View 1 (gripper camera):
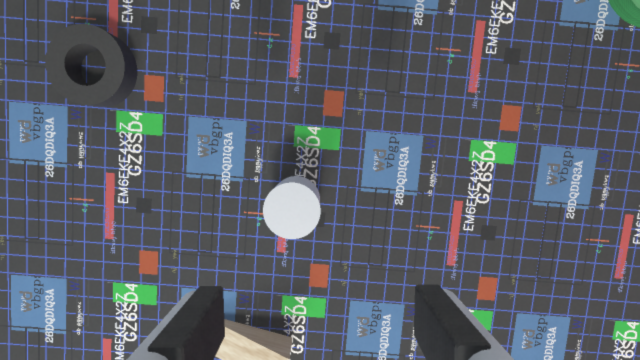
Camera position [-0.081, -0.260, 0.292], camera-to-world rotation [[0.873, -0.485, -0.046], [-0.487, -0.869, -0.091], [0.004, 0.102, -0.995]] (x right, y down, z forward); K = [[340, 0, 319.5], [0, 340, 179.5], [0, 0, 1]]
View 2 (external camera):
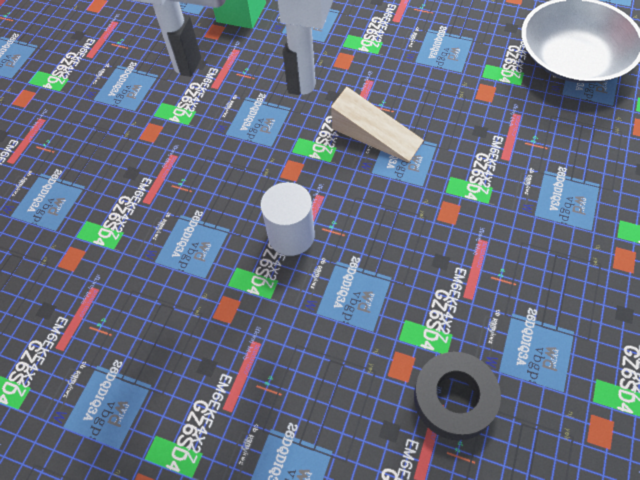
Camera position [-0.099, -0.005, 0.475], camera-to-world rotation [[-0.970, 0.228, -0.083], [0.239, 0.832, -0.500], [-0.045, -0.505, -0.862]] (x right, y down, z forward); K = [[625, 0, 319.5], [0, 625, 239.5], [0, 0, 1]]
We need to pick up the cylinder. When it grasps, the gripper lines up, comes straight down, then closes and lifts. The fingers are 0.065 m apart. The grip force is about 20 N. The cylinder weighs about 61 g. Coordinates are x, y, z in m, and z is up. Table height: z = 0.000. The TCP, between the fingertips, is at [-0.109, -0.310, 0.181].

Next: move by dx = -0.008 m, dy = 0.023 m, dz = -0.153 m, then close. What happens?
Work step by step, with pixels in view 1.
Open fingertips: [253, 197] and [336, 197]
Their height above the table: 0.028 m
Way in: clear.
The fingers overlap it by 0.023 m from their tips.
Width at the pads: 0.040 m
Once gripped, the pads press on it head-on.
Weight: about 61 g
Center of mass: [294, 204], 0.007 m horizontally from the middle of where it's gripped
The pads can hold that.
Answer: It's held firmly, and lifts cleanly.

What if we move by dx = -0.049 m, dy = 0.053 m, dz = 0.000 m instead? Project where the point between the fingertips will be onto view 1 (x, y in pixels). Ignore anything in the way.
[114, 247]

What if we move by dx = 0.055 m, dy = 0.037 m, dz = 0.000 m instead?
[410, 139]
